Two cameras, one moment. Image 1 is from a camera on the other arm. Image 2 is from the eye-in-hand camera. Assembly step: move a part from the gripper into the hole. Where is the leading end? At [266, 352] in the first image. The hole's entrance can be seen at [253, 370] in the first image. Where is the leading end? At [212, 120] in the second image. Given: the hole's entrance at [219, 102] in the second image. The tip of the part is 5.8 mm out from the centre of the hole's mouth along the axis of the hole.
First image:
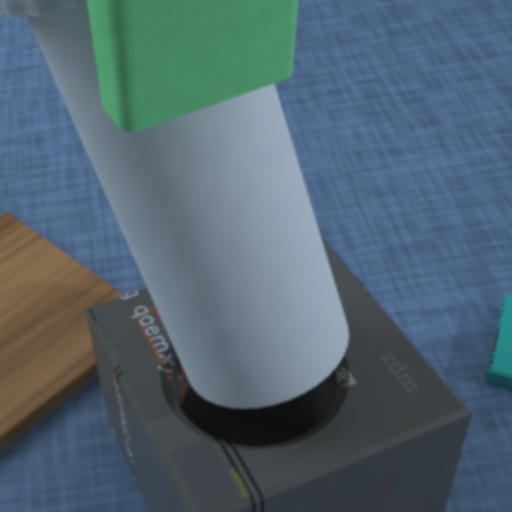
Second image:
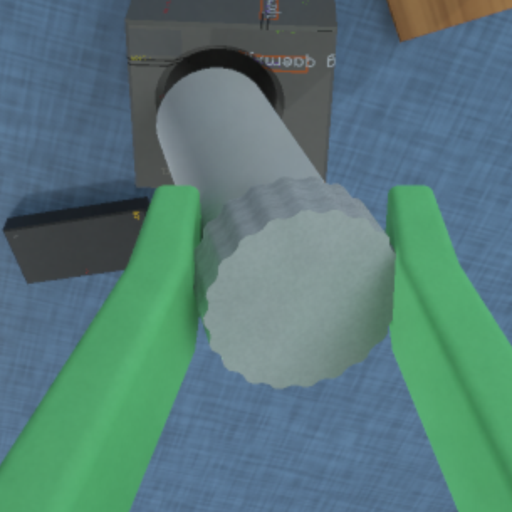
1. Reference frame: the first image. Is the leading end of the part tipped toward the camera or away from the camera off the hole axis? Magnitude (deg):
9° toward
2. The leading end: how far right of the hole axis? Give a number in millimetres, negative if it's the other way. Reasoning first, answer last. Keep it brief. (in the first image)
Leading end at [266, 352], hole at [253, 370]
Gap along the axis ≈ 5.8 mm
Pushed straight in, it lands at [266, 373]
Its miss has a component of 13.2 px right
Scale that way ≈ 5.64 px/mm
Offset = 13.2 / 5.64 = 2.3 mm
Answer: 2.3
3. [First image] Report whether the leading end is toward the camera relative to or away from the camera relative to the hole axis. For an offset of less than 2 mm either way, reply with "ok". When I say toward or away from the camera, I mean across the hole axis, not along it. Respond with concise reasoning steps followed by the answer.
The first image: leading end at [266, 352], hole at [253, 370]
The second image: leading end at [212, 120], hole at [219, 102]
Let g be the gap along the axis, d the offset away from the first image's camera, and s the offset to the right in the first image
s ≈ 2.3 mm
In the first image it looks 3.2 mm out along the axis: 0.62 g + 0.78 d - 0.01 s = 3.2
In the second image it looks -1.3 mm across the axis (right is positive): 0.94 d - 0.35 s = -1.3
Solving: g = 5.9 mm, d = -0.5 mm
Answer: ok
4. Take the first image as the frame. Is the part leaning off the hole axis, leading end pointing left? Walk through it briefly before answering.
Leading end at [266, 352]
30 mm back along its center line: [214, 211]
If it were straight, that would be at [267, 223]
The difference has a component of 53.7 px left
At about 6.57 px/mm, that's 53.7 / 6.57 = 8.2 mm
Its back end leans asin(8.2 / 30) = 16° that way, so its leading end points right
Answer: No
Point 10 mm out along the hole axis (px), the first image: [252, 334]
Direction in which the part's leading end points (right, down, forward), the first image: [0.36, 0.78, 0.52]
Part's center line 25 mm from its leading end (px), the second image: [233, 160]
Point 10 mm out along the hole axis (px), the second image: [217, 123]
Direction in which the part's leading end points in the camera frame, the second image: [-0.27, -0.38, 0.89]
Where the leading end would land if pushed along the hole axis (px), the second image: [214, 108]
